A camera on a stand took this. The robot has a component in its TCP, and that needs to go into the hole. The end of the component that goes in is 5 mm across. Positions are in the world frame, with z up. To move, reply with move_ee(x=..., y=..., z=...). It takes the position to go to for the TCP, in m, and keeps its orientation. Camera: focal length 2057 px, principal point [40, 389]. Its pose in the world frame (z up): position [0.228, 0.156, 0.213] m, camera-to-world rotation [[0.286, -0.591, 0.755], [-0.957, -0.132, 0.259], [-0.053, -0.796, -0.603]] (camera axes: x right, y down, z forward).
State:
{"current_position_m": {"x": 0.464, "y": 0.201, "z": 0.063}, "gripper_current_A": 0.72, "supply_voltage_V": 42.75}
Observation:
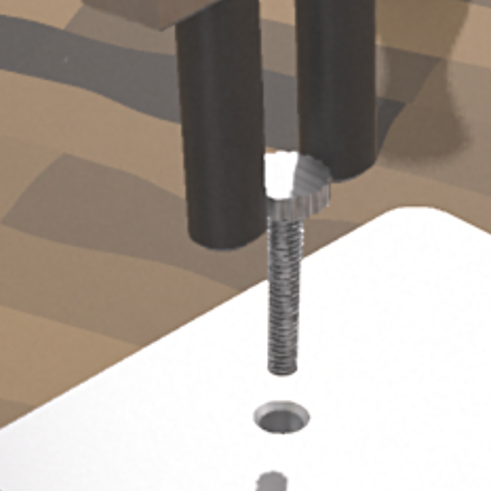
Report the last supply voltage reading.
42.75 V
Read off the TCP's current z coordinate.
0.063
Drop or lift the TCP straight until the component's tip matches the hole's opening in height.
move_ee(x=0.464, y=0.201, z=0.055)
